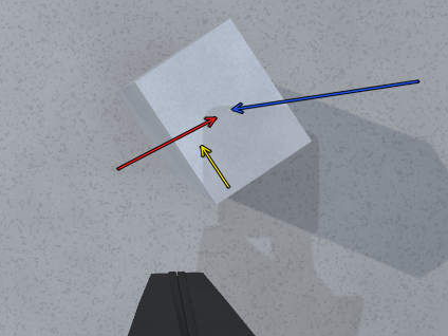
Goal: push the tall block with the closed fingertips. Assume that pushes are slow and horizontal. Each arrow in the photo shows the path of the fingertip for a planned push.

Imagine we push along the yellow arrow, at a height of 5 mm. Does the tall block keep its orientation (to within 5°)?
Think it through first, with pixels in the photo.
The push goes from [228, 187] to [201, 146].
In the photo, it goes mostly up.
The center of mass is at [195, 111]. Projected to the push's height, it's at [178, 111].
The push's line passes through the center of mass.
Pushing up, through the center of mass, slides it with almost no turn.
Answer: Yes.
